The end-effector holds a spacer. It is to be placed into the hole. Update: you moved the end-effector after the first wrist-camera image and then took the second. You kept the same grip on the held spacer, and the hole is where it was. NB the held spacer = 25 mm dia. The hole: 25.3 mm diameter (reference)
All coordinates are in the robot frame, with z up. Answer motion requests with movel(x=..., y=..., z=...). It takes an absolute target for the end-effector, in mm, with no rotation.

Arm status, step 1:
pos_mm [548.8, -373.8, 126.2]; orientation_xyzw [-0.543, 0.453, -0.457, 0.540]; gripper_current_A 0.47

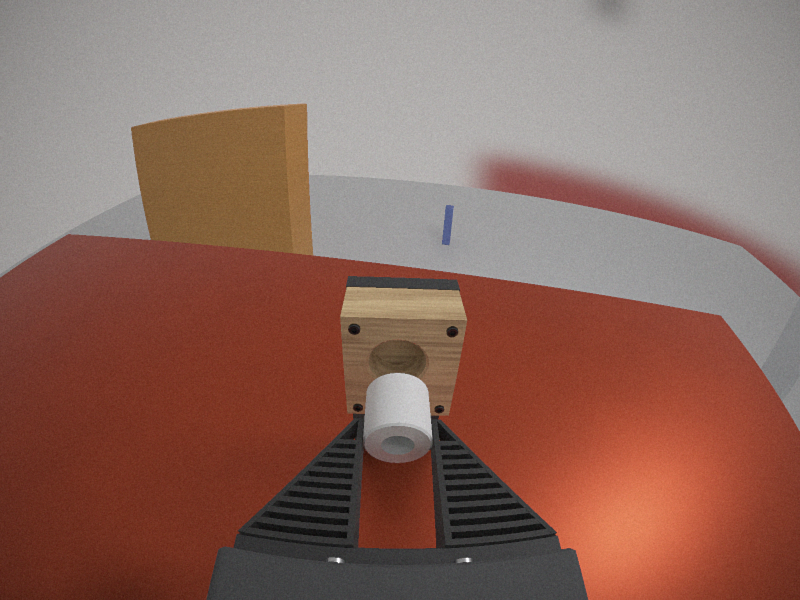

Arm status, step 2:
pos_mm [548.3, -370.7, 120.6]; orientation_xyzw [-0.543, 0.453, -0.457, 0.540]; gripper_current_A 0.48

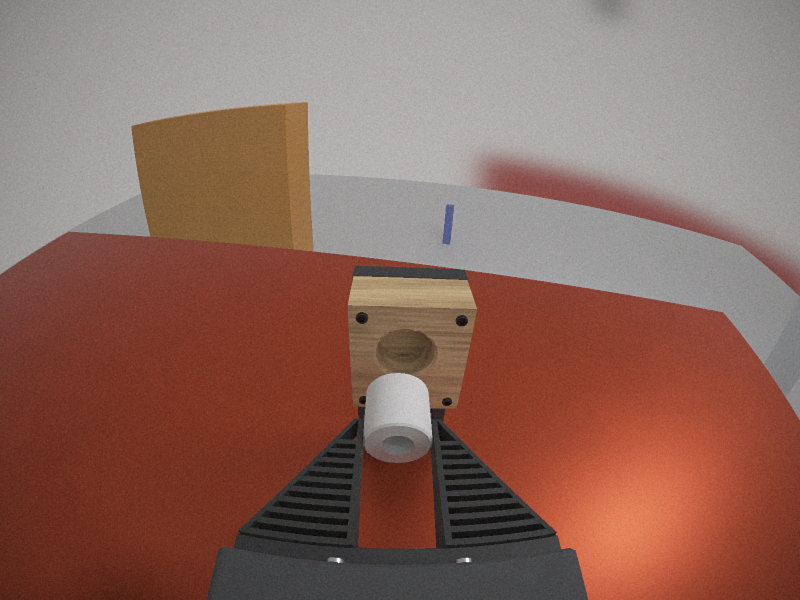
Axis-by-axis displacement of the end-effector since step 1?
[-0.5, 3.1, -5.6]
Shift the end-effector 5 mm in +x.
movel(x=553.3, y=-370.7, z=120.6)
